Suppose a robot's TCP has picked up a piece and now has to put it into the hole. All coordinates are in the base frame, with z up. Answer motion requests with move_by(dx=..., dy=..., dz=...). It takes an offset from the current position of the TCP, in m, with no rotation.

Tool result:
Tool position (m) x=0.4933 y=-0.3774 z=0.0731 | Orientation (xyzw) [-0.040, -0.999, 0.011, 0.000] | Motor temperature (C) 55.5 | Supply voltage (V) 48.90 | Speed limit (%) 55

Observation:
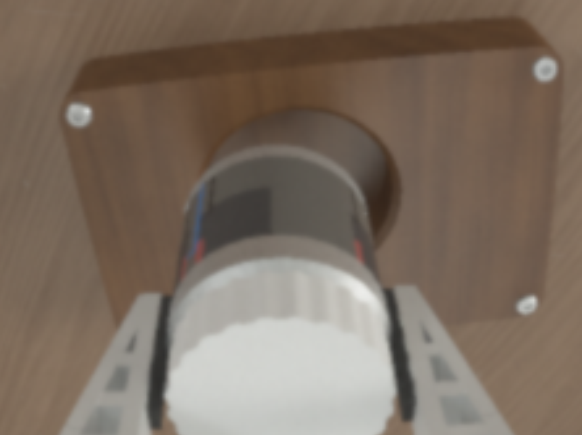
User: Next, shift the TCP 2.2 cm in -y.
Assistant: move_by(dx=0.0000, dy=-0.0220, dz=0.0000)
